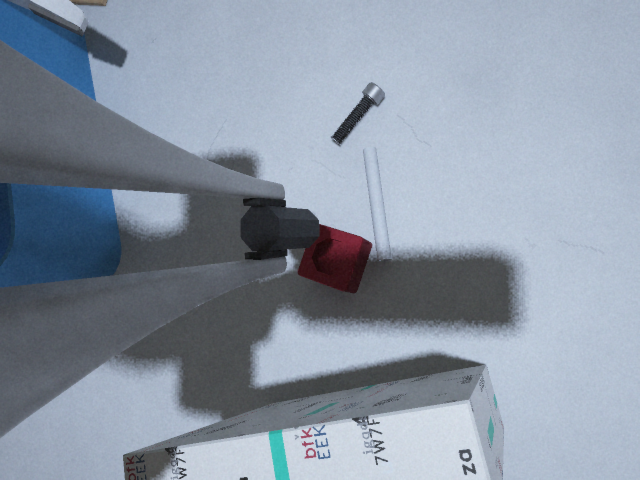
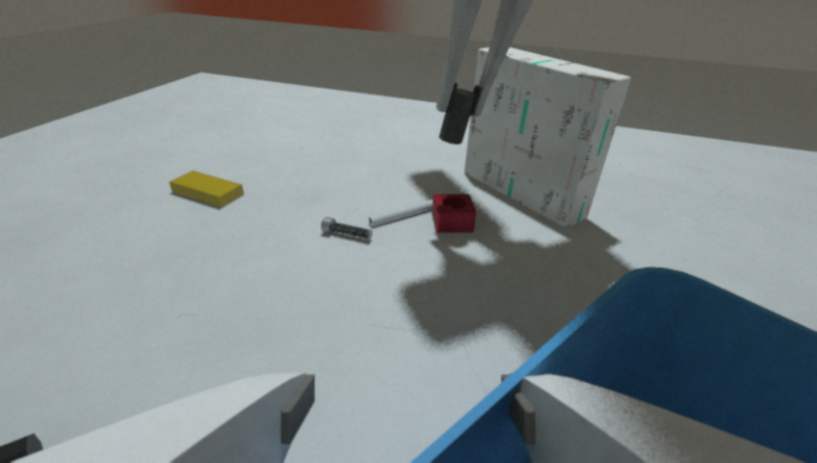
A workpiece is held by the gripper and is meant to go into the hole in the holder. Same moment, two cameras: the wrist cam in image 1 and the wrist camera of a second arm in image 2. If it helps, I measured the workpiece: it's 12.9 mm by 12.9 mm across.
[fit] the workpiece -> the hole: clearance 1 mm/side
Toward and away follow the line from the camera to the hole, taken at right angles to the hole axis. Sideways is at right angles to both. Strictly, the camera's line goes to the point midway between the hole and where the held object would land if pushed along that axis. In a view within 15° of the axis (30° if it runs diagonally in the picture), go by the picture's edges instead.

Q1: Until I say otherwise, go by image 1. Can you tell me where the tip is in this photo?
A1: [301, 228]
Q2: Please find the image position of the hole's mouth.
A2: [329, 256]
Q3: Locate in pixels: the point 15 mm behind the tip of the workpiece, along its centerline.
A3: [280, 228]
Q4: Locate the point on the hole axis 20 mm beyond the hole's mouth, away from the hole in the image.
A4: [310, 249]
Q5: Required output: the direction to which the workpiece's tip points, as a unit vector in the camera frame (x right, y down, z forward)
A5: [0.41, -0.02, 0.91]
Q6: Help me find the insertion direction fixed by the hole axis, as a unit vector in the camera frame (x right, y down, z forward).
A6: [0.37, 0.16, 0.91]
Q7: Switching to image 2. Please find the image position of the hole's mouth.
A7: [454, 202]
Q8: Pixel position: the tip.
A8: [450, 139]
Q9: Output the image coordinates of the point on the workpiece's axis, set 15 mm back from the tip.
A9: [457, 114]
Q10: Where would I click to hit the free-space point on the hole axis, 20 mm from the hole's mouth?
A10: [457, 172]
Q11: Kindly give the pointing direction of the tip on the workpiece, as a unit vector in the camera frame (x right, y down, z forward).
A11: [-0.22, 0.82, 0.53]
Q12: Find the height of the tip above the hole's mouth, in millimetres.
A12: 39.0 mm
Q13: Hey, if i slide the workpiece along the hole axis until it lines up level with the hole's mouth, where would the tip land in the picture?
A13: [444, 200]
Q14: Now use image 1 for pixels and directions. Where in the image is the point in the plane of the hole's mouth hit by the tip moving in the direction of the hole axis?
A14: [340, 246]
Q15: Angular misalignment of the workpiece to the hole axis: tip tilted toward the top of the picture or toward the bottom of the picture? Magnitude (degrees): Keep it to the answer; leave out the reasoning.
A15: Up, 11°
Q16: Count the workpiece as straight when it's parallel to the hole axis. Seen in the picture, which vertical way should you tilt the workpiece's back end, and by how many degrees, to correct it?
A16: Up, 11°
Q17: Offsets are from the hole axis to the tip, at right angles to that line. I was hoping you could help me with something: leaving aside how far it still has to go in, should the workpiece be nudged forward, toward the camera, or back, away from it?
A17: back
